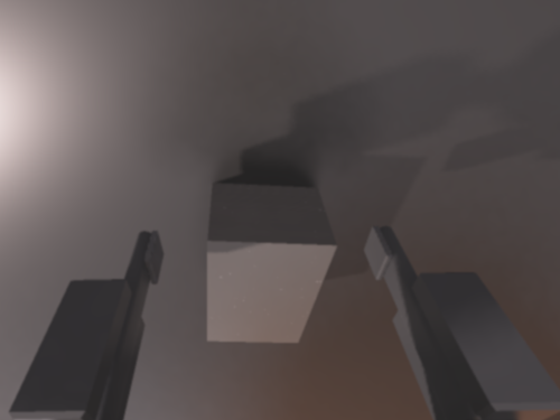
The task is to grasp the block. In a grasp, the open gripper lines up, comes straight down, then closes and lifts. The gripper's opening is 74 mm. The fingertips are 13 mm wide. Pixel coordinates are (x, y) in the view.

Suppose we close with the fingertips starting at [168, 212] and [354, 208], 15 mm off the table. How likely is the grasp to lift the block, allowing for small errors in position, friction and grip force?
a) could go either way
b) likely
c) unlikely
b
